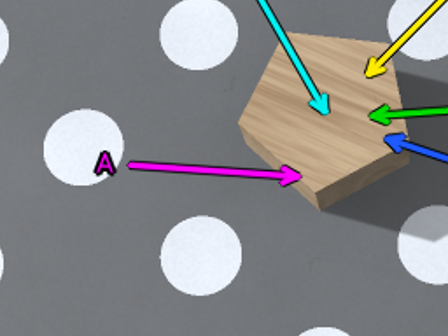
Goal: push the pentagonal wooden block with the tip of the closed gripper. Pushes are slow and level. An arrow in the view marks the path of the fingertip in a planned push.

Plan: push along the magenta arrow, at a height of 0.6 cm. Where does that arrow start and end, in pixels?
From (130, 165) to (297, 176)

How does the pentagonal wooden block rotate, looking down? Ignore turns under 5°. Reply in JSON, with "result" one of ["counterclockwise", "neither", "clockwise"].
{"result": "counterclockwise"}
